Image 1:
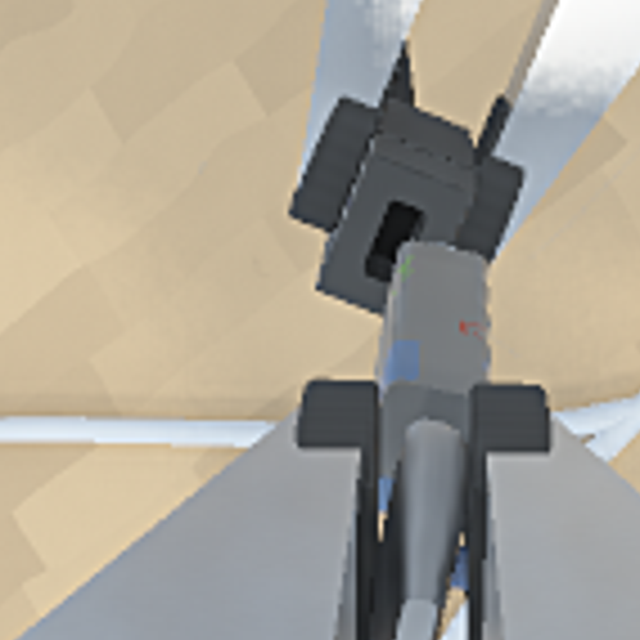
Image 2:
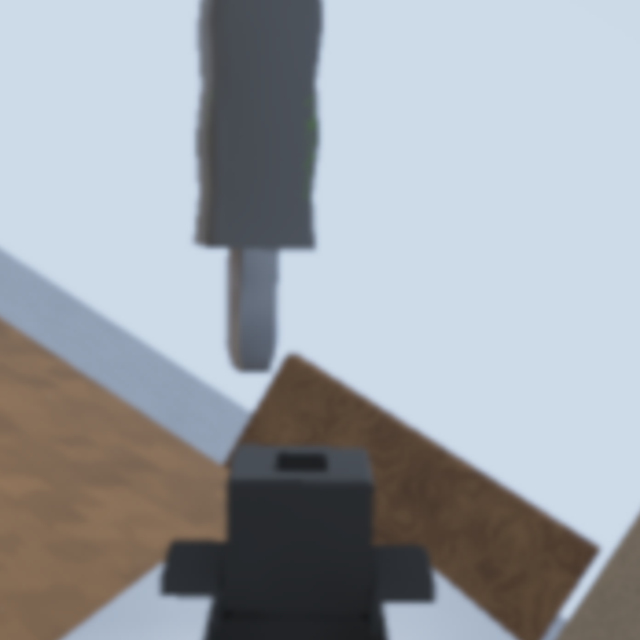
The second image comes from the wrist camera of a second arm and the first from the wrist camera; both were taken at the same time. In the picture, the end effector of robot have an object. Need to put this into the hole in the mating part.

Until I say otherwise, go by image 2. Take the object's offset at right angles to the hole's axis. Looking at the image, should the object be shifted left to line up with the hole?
No
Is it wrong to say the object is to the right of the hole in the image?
Yes
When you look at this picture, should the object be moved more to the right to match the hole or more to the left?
right
